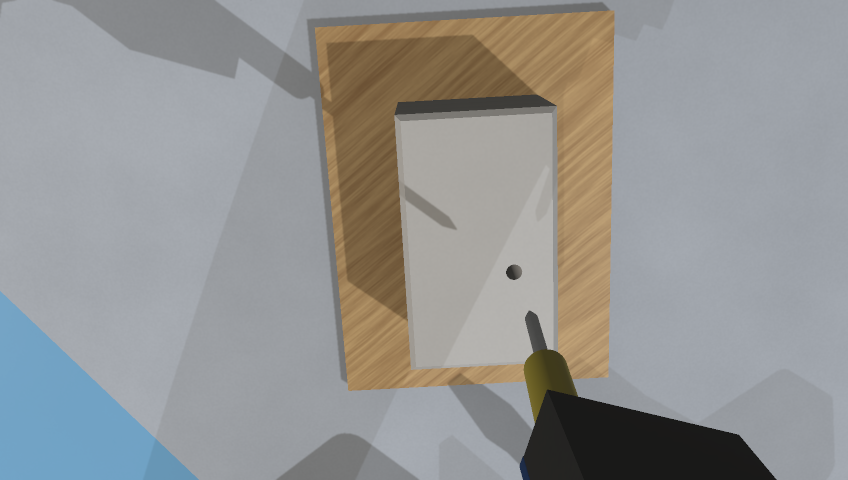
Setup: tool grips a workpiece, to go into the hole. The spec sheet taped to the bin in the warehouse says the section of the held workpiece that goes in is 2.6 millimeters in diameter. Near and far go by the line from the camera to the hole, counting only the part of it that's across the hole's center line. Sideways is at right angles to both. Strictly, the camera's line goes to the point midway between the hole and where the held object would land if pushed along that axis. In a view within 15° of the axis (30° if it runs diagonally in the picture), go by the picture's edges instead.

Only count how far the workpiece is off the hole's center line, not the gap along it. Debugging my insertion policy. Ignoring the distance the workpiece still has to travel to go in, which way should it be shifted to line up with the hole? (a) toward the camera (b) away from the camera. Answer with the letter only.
a
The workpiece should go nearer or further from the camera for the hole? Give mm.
Nearer, 0.8 mm.
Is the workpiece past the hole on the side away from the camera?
Yes
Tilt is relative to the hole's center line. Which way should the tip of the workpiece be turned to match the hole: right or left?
Left
